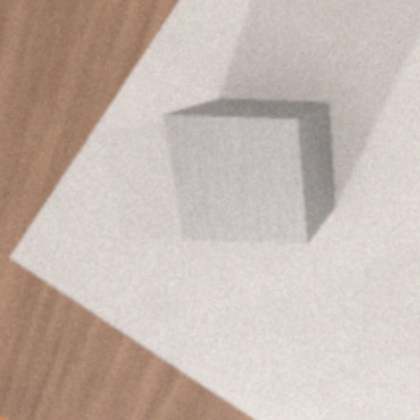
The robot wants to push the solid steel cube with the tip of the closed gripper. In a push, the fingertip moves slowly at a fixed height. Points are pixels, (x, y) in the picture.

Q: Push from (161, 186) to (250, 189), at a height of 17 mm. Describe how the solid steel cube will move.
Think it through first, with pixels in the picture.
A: In the picture, it goes mostly right.
The center of mass is at (260, 167). Projected to the push's height, it's at (267, 162).
The push's line passes below the center of mass.
Pushing right, below the center of mass, turns it counterclockwise.
Answer: It slides, and turns counterclockwise by about 15° (seen from above).
